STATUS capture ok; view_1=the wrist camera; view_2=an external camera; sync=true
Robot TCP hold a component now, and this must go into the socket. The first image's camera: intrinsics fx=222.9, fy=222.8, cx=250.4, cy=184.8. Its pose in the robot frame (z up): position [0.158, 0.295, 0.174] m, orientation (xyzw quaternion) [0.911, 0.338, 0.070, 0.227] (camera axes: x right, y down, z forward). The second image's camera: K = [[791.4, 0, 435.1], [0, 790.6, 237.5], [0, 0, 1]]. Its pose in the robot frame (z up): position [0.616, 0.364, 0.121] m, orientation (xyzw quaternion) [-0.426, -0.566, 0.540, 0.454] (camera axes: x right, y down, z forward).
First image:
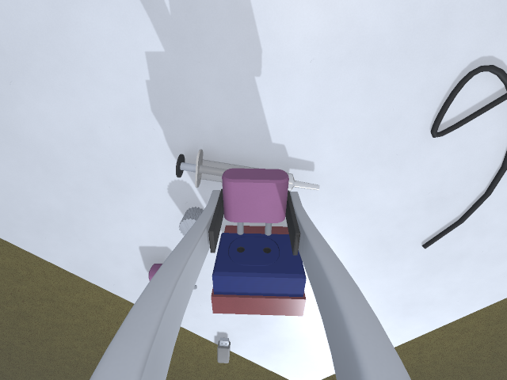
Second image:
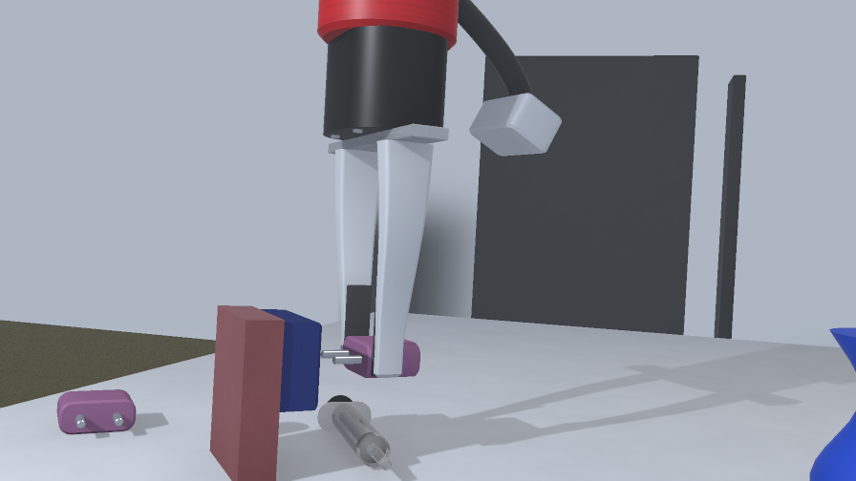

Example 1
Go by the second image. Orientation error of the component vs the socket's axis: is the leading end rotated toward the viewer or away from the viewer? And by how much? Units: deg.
0°

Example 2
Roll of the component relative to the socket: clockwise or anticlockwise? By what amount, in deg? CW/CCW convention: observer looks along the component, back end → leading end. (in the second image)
0°
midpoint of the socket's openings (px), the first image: (253, 249)
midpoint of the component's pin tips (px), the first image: (254, 233)
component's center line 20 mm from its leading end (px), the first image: (254, 209)
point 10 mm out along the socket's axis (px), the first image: (254, 239)
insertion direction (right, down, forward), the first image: [-0.01, 0.89, 0.46]
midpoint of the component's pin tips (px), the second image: (327, 357)
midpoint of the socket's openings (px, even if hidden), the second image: (300, 357)
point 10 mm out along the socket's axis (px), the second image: (318, 357)
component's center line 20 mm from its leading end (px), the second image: (362, 356)
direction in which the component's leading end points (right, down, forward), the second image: [-0.89, -0.05, -0.45]
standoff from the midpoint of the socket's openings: 14.9 mm
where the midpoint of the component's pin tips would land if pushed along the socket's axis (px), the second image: (300, 357)
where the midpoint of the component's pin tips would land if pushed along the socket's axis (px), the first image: (253, 249)
